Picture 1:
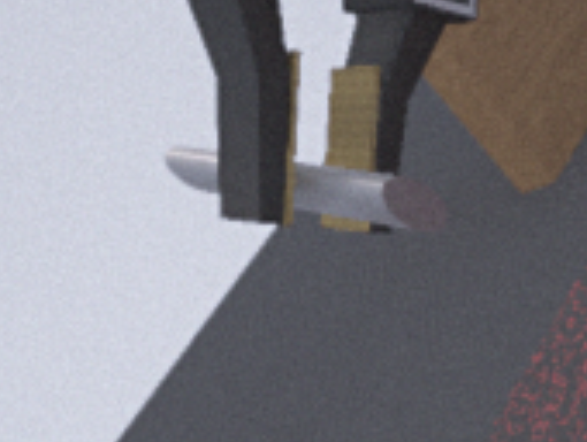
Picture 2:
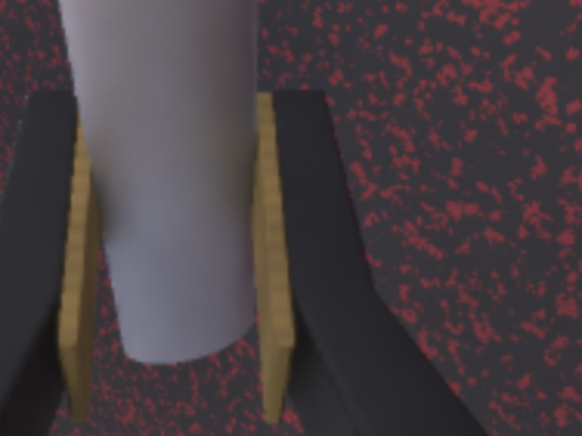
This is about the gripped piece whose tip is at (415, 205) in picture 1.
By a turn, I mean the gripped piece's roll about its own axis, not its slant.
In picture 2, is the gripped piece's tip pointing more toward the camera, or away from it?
Away
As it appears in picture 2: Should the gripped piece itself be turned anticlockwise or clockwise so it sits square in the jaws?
Clockwise
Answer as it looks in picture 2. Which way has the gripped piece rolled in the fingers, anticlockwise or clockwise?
Anticlockwise
